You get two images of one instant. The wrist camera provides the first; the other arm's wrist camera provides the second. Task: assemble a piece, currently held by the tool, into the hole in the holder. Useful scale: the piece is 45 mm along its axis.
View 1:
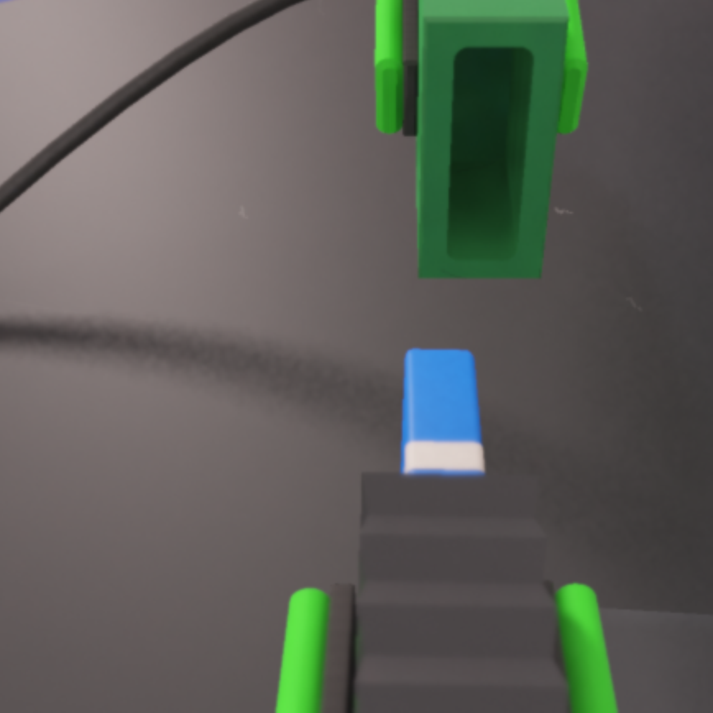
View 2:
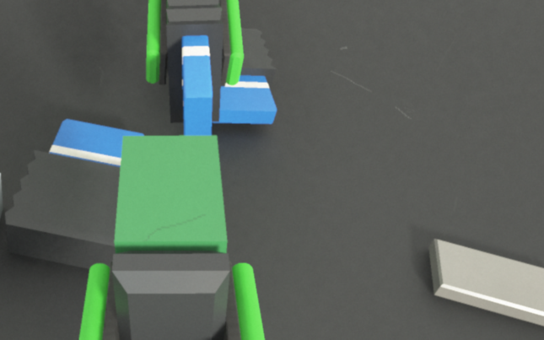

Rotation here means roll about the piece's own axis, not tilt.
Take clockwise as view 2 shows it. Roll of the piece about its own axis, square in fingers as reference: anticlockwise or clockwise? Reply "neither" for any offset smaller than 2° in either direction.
Anticlockwise
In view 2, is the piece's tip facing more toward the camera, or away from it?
Toward
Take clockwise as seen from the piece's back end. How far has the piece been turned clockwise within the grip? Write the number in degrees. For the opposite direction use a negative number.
4
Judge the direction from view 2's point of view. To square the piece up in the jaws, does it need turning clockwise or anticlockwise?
Clockwise
